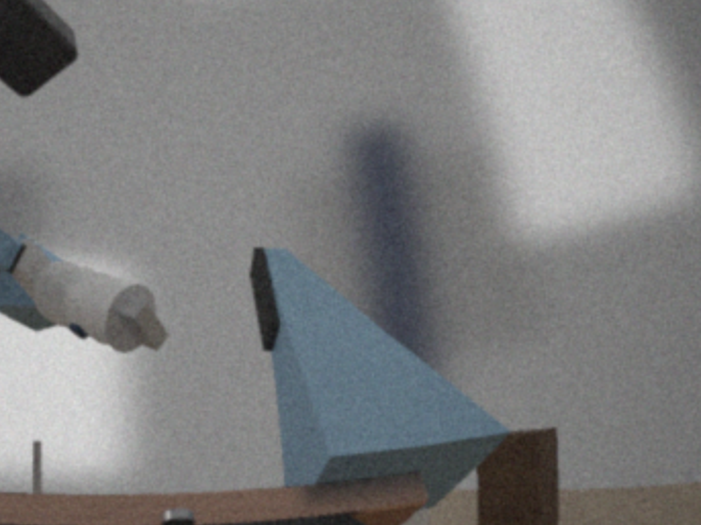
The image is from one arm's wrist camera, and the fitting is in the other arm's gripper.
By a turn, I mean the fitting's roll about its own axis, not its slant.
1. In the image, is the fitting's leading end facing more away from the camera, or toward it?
toward
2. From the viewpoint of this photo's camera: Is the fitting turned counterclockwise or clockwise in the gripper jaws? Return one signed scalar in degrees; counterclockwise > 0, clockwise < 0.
-16
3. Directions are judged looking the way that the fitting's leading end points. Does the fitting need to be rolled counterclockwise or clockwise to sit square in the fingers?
clockwise
